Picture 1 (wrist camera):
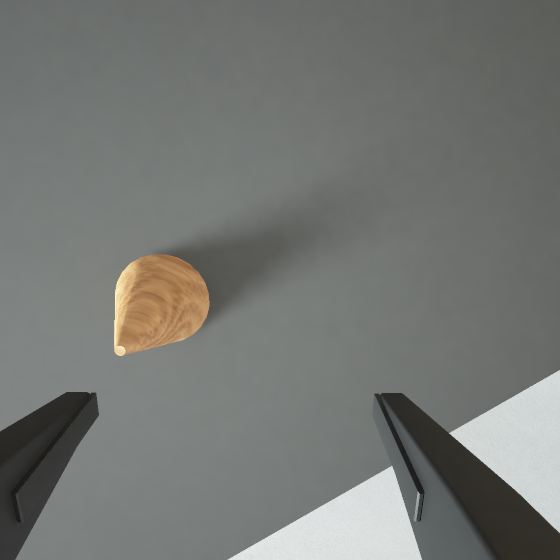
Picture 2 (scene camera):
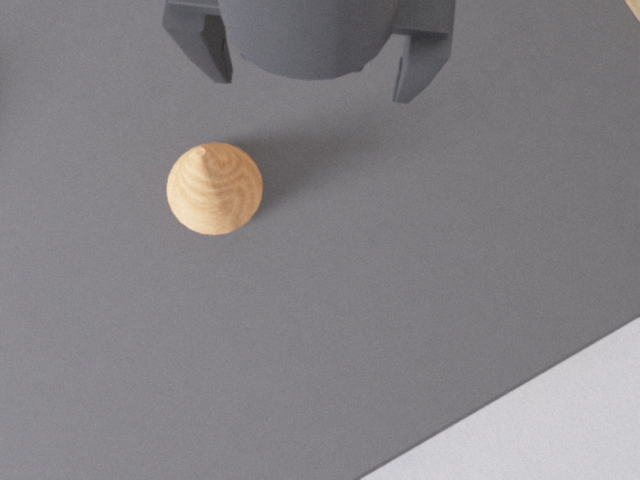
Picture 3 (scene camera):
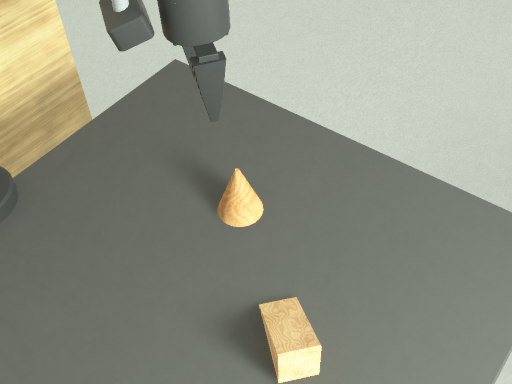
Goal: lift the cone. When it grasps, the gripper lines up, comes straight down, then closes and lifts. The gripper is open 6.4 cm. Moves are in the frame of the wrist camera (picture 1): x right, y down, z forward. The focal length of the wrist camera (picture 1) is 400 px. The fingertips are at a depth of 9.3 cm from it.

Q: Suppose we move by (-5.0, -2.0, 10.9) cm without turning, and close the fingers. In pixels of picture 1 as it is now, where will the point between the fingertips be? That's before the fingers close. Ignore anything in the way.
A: (160, 298)

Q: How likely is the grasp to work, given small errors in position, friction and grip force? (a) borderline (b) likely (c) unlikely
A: b

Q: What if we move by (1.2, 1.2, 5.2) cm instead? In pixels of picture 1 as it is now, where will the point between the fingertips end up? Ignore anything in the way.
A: (283, 392)

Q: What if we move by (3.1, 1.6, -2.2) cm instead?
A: (395, 533)

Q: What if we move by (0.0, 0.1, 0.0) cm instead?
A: (236, 409)

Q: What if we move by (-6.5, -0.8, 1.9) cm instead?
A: (13, 352)

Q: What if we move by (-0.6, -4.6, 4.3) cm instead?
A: (231, 230)

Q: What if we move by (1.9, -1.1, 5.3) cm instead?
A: (304, 330)

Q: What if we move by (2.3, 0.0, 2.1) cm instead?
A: (323, 380)

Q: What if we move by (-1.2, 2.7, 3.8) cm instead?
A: (213, 448)
